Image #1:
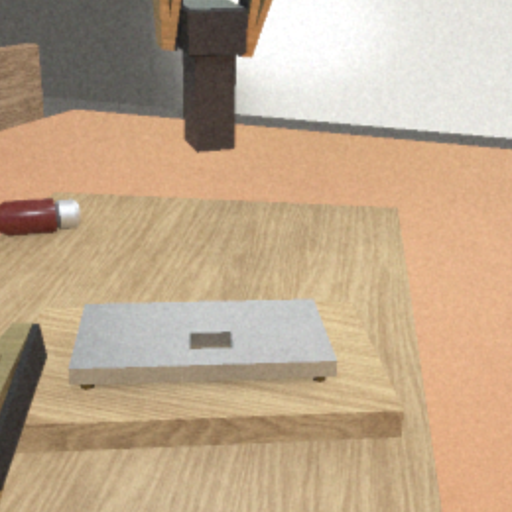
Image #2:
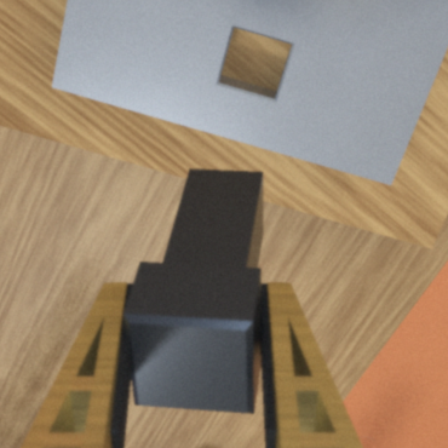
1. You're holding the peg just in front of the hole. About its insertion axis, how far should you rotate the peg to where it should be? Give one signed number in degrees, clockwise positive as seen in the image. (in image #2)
+16°
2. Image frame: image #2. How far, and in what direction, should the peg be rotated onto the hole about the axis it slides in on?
16 degrees clockwise
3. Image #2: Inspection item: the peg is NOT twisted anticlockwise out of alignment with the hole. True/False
False
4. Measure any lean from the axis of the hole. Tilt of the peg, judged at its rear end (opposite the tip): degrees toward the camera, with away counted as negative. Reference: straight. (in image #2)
-6°
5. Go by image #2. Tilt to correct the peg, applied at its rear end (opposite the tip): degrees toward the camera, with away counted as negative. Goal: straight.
6°
